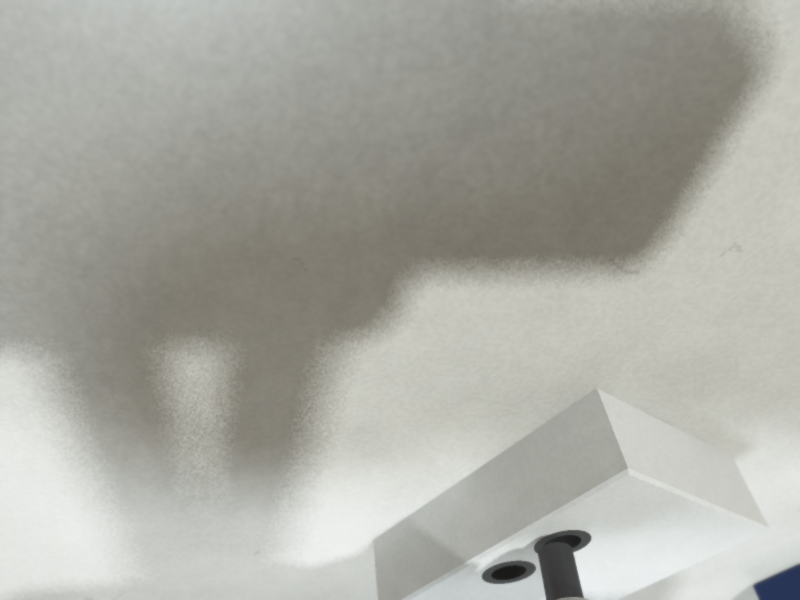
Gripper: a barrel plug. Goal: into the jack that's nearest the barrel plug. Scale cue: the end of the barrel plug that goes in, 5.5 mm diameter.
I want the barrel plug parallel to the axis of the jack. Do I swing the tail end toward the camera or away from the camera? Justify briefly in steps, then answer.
If it were straight, the barrel plug would be seen about 68° from end-on
It's seen about 58° from end-on
Its tail end leans 68 - 58 = 10° toward the camera, so its tip points away from the camera
So: Away
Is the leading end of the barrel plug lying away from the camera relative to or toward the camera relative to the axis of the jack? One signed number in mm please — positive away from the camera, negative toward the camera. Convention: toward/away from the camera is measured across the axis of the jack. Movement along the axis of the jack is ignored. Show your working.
Tip at [554, 547], jack at [562, 543]
Gap along the axis ≈ 1.6 mm
Pushed straight in, it lands at [551, 537]
Its miss has a component of 7.7 px toward the camera
Scale that way ≈ 2.53 px/mm
Offset = 7.7 / 2.53 = 3.0 mm
So: -3.0
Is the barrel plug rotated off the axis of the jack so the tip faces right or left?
Right
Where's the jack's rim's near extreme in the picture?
[560, 535]
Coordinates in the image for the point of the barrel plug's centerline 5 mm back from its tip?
[560, 576]
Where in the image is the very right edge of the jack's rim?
[581, 539]
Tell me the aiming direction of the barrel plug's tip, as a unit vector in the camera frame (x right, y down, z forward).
[0.00, -0.59, 0.81]
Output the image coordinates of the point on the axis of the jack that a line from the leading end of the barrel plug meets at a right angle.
[565, 552]
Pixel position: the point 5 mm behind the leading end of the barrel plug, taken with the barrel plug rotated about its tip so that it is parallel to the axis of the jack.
[563, 579]
